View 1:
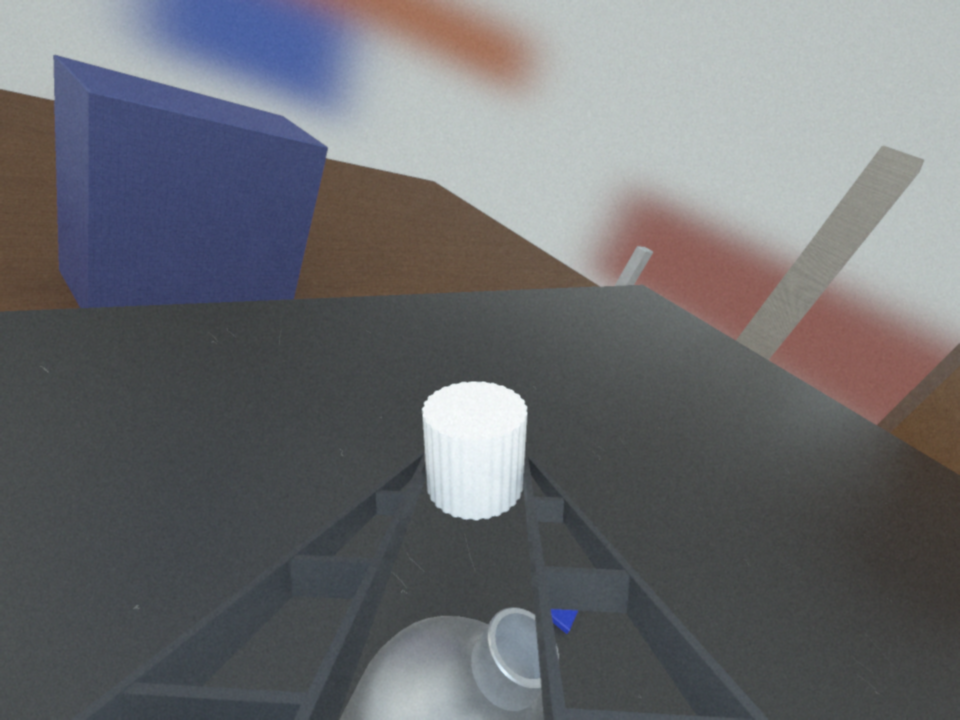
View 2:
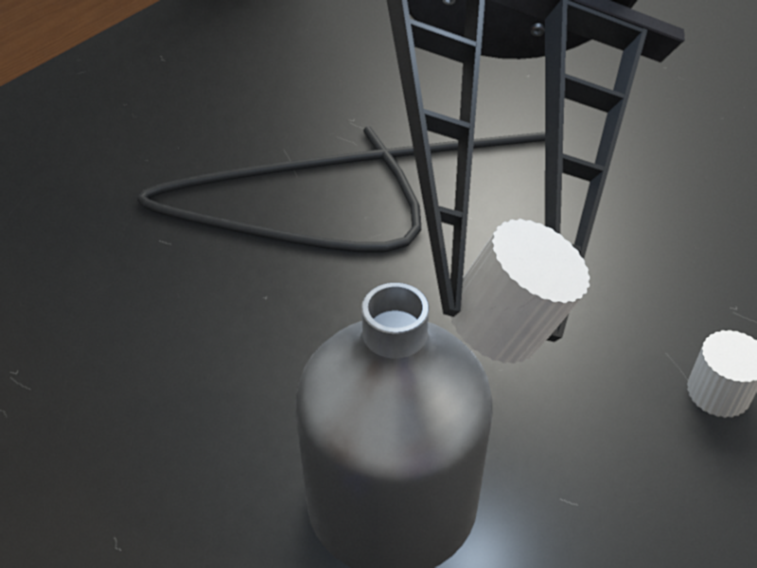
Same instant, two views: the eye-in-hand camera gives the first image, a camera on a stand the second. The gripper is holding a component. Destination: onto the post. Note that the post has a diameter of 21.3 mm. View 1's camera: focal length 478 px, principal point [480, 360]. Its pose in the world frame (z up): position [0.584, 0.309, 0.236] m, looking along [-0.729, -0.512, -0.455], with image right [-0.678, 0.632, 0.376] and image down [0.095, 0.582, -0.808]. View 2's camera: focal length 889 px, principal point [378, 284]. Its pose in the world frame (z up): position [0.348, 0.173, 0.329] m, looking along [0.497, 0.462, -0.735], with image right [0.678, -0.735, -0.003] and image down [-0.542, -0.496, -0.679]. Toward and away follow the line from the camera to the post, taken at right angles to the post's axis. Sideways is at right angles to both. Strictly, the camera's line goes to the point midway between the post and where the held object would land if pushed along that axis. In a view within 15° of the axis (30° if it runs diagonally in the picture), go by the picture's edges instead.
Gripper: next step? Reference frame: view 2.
Tilt the component's back end 22° left and 2° closer to the camera, pivoting on its leading end. Move the component 29.2 mm left and 23.8 mm farther from the camera. Then slide it straight on.

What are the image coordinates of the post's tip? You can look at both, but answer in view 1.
[524, 644]

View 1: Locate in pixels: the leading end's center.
[474, 483]

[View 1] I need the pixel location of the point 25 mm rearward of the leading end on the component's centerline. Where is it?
[474, 412]

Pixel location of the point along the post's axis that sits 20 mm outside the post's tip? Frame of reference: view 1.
[557, 602]

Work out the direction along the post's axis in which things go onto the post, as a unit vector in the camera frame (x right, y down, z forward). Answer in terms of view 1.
[-0.38, 0.81, 0.45]

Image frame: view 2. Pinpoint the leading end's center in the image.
[494, 321]

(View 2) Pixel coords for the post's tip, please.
[395, 306]

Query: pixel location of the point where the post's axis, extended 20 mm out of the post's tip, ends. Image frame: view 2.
[396, 262]

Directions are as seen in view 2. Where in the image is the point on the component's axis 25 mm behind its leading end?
[539, 263]

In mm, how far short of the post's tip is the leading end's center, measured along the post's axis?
24.0 mm

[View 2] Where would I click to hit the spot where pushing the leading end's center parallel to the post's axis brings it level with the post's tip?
[486, 374]

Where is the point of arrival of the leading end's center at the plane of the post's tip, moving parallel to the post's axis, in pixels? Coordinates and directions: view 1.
[446, 536]

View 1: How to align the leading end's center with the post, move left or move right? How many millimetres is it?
right, 35.1 mm
